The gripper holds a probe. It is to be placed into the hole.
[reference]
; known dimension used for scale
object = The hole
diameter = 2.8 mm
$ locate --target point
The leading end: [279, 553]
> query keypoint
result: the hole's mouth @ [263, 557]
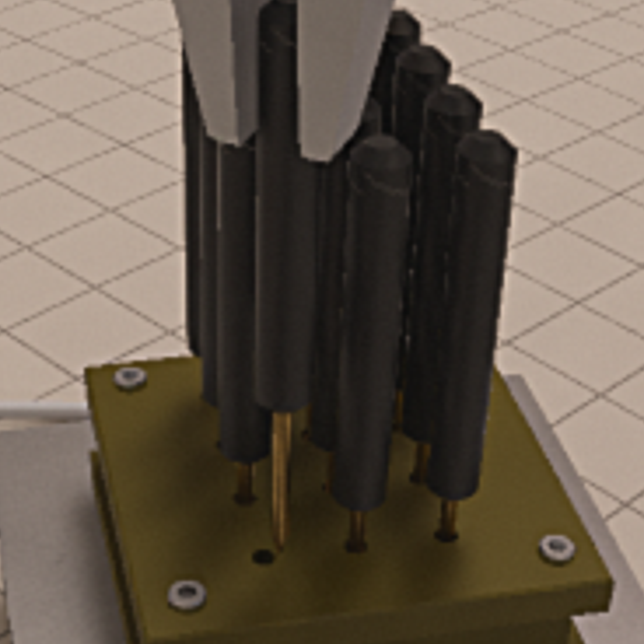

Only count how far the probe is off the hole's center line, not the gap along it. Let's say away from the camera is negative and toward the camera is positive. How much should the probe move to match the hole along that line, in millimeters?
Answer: -2.3 mm
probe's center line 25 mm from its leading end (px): [284, 369]
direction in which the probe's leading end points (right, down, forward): [0.01, 0.70, 0.71]
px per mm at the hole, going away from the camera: 5.7
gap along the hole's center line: 2.5 mm
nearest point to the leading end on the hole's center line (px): [264, 540]
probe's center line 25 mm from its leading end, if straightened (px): [284, 369]
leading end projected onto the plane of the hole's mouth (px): [278, 570]
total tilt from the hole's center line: 0°
